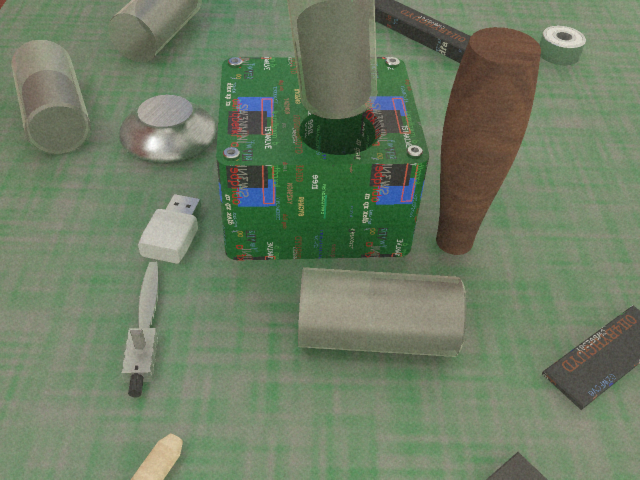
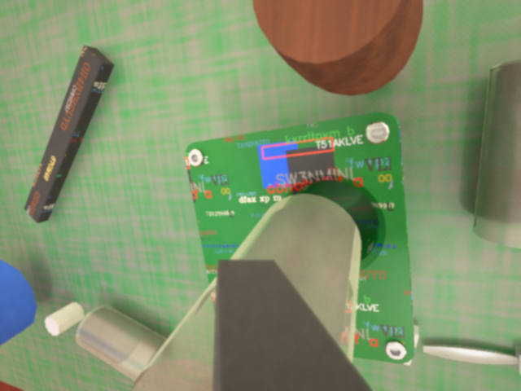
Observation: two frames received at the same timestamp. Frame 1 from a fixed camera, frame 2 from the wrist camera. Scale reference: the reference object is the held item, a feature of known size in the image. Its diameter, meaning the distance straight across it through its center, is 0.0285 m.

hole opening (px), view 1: (337, 127)
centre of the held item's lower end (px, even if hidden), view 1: (338, 95)
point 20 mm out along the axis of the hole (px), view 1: (340, 81)
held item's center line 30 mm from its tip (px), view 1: (333, 24)
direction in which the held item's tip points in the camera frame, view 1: [0.09, 0.64, 0.77]
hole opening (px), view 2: (328, 227)
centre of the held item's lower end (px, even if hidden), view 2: (308, 240)
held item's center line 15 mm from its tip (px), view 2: (297, 268)
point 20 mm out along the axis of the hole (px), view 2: (312, 251)
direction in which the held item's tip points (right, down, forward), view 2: [0.32, -0.34, 0.89]
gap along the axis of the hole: 12 mm
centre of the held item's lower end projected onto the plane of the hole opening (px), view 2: (318, 227)
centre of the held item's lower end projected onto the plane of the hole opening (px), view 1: (337, 121)
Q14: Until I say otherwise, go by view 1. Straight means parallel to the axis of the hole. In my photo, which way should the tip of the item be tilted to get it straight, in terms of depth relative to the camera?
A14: Toward the camera
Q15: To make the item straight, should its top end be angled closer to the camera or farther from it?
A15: It should be angled farther from the camera.
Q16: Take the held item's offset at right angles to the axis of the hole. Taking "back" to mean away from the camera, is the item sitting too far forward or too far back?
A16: too far back
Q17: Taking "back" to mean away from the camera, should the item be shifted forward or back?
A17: forward
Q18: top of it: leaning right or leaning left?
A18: left
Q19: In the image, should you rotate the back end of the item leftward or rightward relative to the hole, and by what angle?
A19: Rightward, 7°
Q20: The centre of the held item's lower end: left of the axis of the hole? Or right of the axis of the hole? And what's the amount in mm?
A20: 0 mm
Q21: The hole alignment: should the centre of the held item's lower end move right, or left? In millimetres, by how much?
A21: 0 mm
